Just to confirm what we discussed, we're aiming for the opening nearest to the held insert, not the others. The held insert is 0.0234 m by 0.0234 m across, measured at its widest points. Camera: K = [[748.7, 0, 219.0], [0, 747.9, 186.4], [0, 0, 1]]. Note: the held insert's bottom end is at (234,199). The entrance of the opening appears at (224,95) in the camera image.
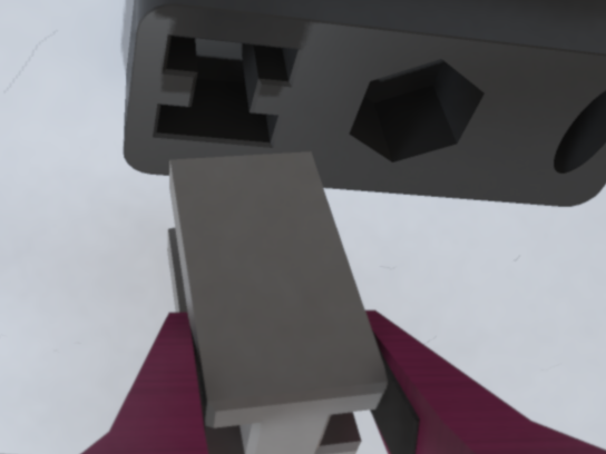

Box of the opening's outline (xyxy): [157, 38, 295, 144]
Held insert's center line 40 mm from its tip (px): (282,411)
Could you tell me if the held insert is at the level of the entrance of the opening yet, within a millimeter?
No
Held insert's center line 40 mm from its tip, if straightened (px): (256,412)
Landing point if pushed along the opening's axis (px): (223,90)
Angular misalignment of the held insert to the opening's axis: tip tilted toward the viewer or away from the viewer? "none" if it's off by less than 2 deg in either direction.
none
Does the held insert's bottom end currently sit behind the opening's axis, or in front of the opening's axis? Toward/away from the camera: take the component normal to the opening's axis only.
In front
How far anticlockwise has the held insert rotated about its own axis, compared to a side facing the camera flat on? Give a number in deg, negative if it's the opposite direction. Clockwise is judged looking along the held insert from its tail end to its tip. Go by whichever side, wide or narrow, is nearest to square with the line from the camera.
-13
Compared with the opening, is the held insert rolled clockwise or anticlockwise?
Anticlockwise
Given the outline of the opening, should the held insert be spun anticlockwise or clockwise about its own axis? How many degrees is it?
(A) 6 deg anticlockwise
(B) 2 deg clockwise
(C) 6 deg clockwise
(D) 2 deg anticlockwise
C
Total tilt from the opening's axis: 5 deg
